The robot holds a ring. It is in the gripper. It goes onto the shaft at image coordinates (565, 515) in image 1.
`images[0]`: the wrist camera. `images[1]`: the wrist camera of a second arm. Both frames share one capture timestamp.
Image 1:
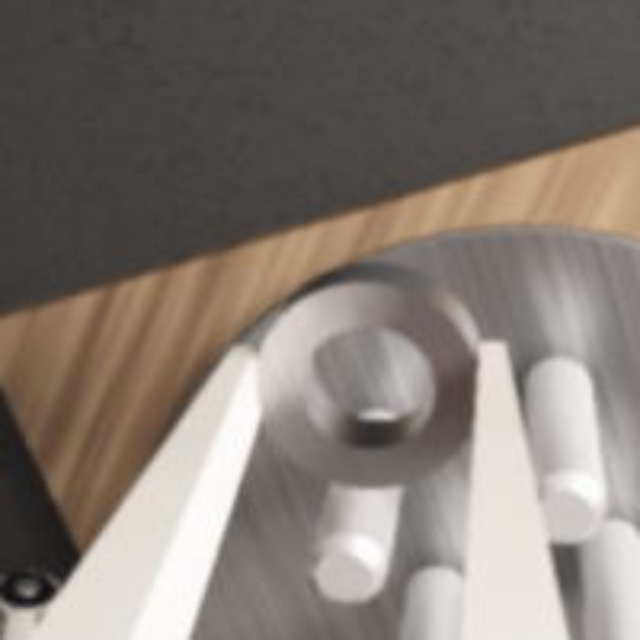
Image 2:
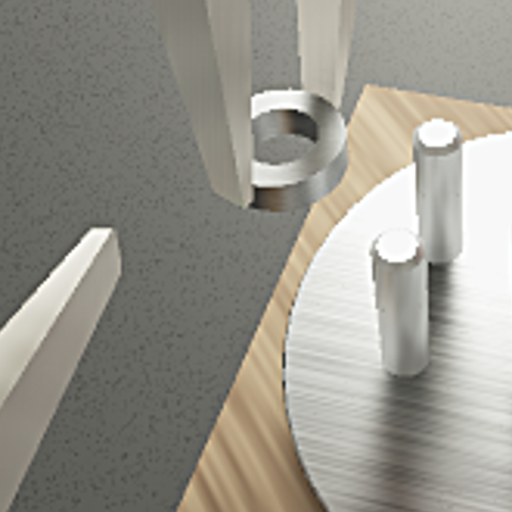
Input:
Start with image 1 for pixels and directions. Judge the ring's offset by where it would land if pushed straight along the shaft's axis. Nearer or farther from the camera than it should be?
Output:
nearer
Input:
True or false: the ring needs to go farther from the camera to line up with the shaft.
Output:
True
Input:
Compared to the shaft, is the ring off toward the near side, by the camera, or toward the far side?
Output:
Toward the near side, 25.5 mm.
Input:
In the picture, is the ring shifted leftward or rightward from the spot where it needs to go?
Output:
It's shifted leftward.
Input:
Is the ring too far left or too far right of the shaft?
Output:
left
